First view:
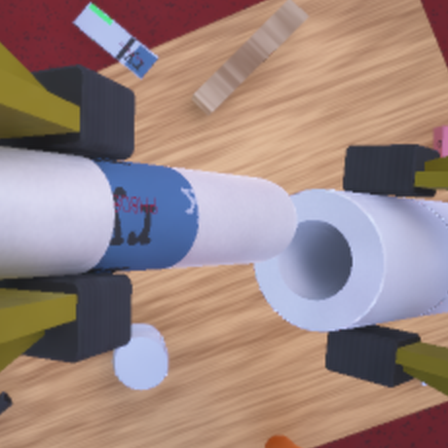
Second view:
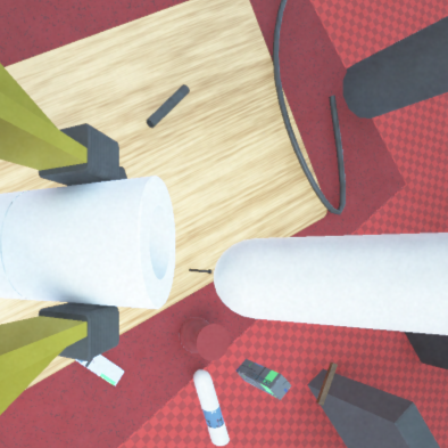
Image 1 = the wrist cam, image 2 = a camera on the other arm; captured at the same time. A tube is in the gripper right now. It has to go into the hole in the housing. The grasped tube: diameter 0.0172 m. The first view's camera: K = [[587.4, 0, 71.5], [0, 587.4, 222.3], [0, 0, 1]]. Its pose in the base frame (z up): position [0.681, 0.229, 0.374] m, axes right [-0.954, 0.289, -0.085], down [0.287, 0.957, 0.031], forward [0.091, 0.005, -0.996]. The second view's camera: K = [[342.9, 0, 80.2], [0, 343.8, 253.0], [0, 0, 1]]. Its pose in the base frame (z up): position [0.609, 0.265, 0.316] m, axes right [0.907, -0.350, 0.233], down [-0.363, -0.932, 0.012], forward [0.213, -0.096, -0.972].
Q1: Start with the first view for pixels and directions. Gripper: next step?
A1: Tilt the tube's rear end 5 degrees away from the camera, pivoting on its tip. Shift the tube 8.3 mm down in the image and 2.0 mm toward the camera. Then guide it straight in.
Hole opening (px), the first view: [312, 260]
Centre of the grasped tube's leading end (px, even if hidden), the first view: [272, 221]
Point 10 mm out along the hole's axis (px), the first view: [286, 260]
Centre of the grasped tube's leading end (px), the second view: [215, 277]
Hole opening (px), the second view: [160, 242]
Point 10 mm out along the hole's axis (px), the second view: [204, 241]
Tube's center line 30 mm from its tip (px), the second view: [389, 281]
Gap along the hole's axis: 11.9 mm
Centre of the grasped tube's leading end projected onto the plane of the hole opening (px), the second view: [163, 275]
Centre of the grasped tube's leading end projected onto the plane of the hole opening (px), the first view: [304, 222]

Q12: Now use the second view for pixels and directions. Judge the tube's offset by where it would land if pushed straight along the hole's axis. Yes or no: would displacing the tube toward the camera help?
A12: Yes
